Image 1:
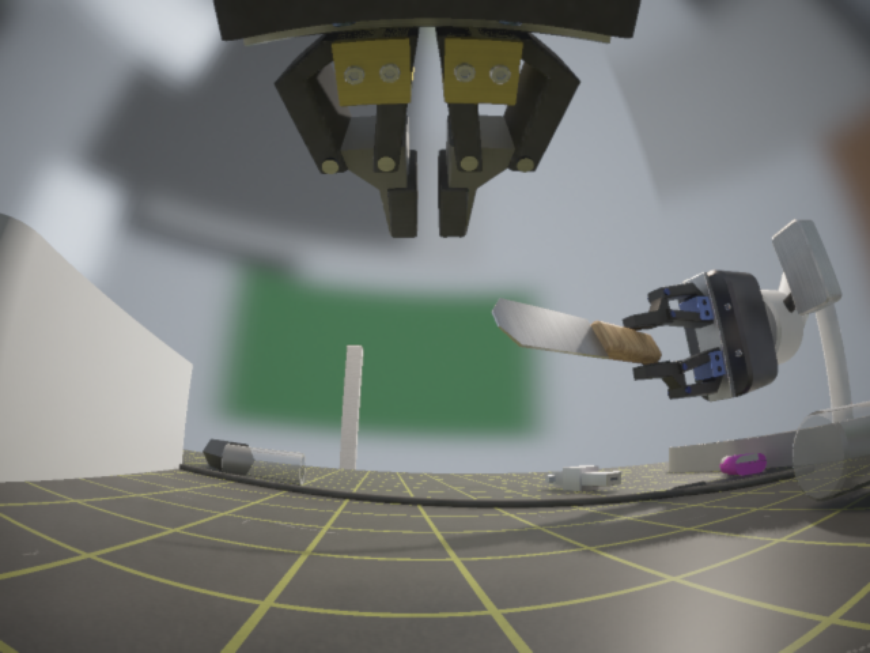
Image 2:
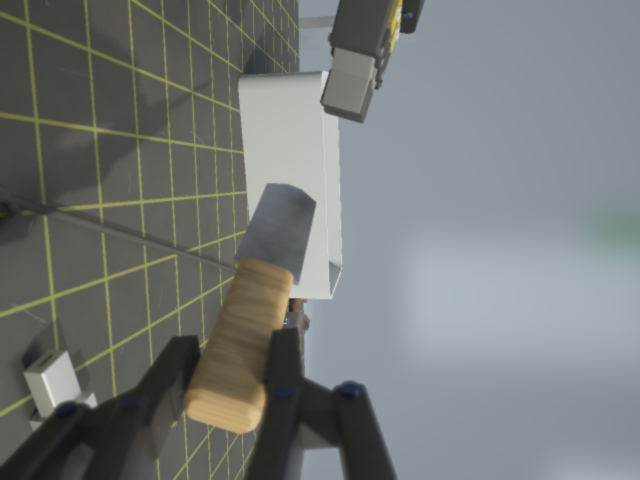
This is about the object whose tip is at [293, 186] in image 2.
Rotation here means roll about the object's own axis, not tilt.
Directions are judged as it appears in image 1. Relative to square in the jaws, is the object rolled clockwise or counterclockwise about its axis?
counterclockwise

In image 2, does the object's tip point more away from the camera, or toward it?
away
